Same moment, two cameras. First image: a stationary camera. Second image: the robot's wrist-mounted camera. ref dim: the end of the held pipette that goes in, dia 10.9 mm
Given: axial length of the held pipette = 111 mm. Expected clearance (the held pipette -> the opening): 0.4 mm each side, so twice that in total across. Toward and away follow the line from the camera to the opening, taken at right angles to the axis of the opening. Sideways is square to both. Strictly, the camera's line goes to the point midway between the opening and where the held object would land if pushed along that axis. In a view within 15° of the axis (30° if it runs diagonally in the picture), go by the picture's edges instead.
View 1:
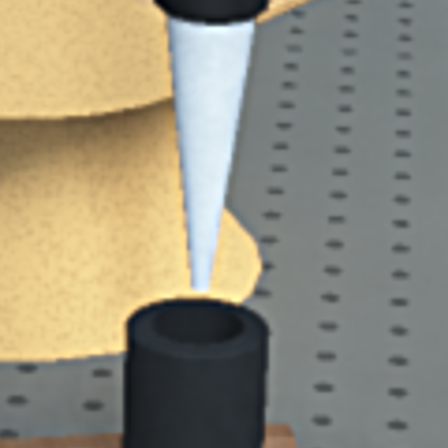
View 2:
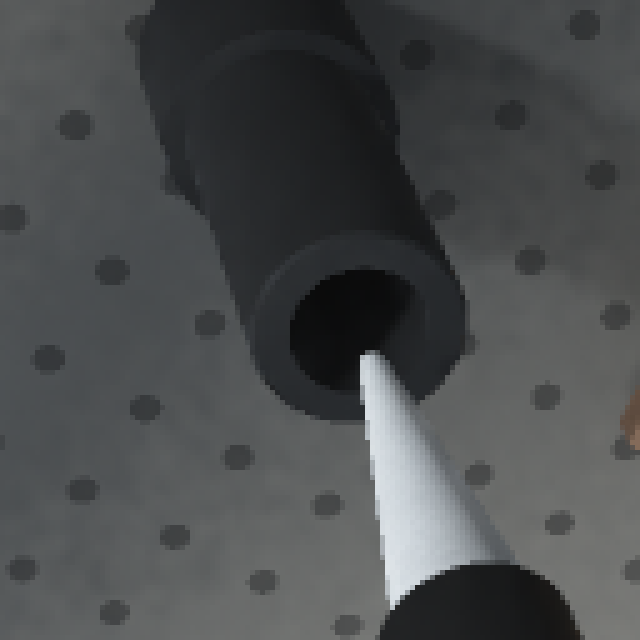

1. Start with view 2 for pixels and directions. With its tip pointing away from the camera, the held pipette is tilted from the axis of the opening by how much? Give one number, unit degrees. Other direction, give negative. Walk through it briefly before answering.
Tip at (372, 364)
30 mm back along its center line: (454, 585)
If it were straight, that would be at (454, 584)
The difference has a component of 0.3 px further from the camera
At about 11.31 px/mm, that's 0.3 / 11.31 = 0.0 mm
Its rear end leans asin(0.0 / 30) = 0° that way
=> 0

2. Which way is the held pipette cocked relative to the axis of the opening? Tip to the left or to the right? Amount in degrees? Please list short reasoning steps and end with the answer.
Tip at (372, 364)
30 mm back along its center line: (454, 585)
If it were straight, that would be at (454, 584)
The difference has a component of 0.1 px to the right
At about 14.18 px/mm, that's 0.1 / 14.18 = 0.0 mm
Its rear end leans asin(0.0 / 30) = 0° that way
=> 0°

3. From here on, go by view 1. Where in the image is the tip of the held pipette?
(199, 287)

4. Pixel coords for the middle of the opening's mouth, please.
(197, 324)

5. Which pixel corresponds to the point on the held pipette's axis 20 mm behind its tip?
(205, 136)

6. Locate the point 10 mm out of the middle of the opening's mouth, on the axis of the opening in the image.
(200, 251)

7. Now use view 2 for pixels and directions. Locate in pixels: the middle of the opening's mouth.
(360, 331)

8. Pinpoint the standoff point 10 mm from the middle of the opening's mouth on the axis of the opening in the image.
(384, 395)

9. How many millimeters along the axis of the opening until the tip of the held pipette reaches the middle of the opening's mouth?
5.1 mm

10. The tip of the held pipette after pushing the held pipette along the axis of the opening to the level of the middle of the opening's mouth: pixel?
(360, 332)

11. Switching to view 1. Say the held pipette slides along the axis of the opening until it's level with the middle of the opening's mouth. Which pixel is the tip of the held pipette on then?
(198, 324)
